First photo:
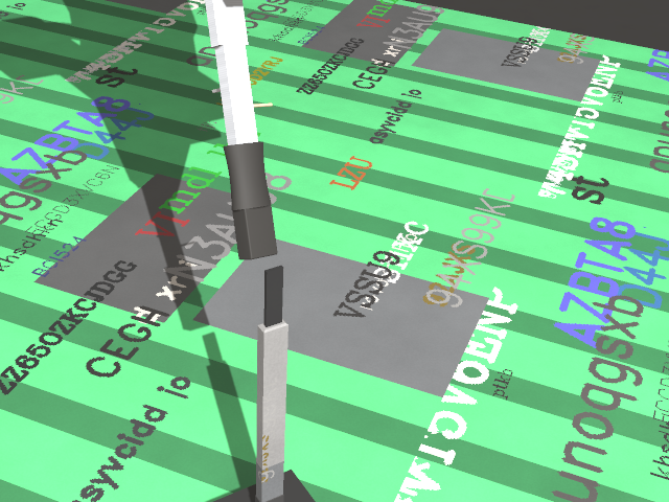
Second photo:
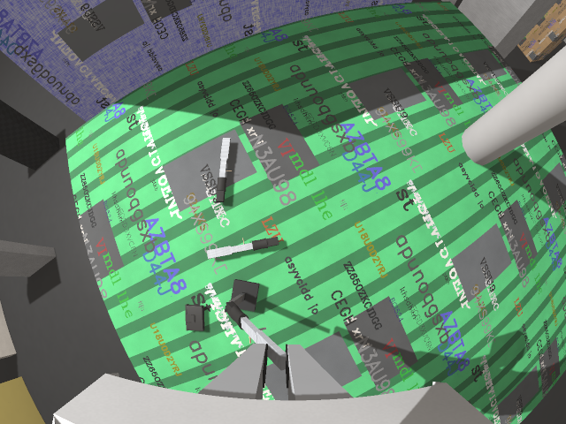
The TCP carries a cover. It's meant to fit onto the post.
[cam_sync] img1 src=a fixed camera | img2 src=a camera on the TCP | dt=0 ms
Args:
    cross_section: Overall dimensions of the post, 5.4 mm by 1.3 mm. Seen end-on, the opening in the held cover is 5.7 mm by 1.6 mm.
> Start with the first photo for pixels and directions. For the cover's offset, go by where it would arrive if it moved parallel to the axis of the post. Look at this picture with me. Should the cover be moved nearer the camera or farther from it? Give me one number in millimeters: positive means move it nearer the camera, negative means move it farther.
+1.9 mm
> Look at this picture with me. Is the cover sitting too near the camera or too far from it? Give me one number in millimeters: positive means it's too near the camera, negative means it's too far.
-1.9 mm
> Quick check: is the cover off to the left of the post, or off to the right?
It's off to the left.
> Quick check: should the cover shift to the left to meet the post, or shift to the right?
It should shift to the right.
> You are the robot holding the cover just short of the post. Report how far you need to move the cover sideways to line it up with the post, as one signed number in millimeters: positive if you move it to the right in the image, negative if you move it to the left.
+4.5 mm
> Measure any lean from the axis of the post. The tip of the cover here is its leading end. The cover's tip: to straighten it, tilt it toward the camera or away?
Away, by 30°.
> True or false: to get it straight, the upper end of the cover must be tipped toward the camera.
True
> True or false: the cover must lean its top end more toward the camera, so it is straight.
True
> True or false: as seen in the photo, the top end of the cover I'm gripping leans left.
True
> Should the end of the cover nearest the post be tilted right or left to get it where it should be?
left
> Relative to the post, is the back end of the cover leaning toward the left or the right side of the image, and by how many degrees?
Toward the left side, 8 degrees
